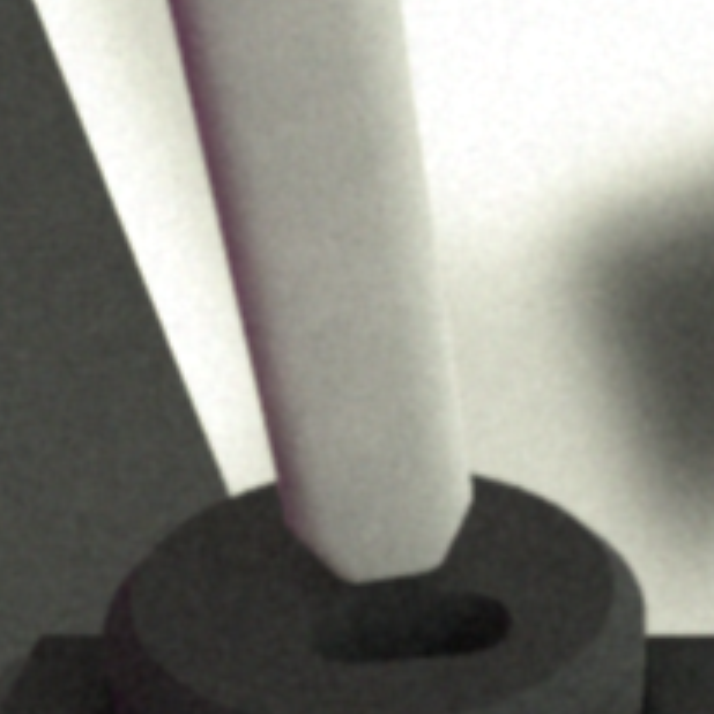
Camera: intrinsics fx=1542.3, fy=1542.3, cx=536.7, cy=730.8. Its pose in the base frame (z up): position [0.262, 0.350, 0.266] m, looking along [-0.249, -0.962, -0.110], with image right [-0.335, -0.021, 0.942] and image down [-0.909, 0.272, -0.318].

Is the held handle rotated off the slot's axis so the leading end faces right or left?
Right
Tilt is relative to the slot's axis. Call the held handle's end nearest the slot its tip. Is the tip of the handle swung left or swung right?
It's swung right.
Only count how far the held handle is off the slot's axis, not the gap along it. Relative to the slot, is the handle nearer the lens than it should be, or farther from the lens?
Farther
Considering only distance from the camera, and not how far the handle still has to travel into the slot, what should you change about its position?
Move it closer to the camera
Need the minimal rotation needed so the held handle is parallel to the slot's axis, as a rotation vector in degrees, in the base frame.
[2, -6, 0]
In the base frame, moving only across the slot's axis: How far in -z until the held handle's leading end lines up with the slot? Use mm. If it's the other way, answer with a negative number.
-0.8
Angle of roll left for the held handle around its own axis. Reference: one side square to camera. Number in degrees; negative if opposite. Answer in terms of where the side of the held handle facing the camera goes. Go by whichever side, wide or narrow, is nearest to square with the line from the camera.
+2
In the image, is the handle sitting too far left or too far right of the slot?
Left
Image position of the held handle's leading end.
[389, 562]
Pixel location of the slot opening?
[407, 625]
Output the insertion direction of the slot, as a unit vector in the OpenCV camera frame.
[-0.01, 0.79, 0.61]
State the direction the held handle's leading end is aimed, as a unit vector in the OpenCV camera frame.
[0.10, 0.78, 0.62]
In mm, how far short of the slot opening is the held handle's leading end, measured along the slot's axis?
1.0 mm
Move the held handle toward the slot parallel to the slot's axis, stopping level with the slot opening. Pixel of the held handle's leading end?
[390, 576]
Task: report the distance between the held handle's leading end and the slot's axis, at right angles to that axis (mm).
5.8 mm
